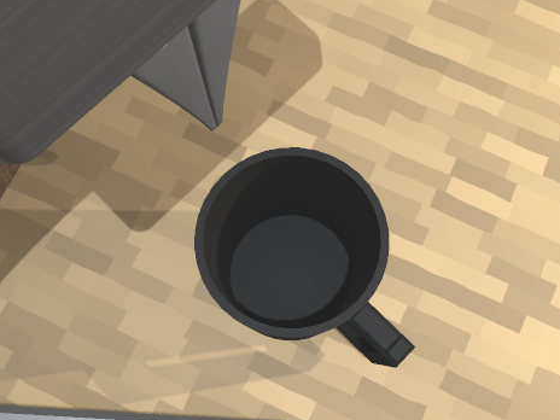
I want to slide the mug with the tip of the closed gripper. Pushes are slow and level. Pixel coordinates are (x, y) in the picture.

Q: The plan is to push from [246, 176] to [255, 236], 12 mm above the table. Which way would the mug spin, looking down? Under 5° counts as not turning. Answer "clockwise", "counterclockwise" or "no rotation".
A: counterclockwise
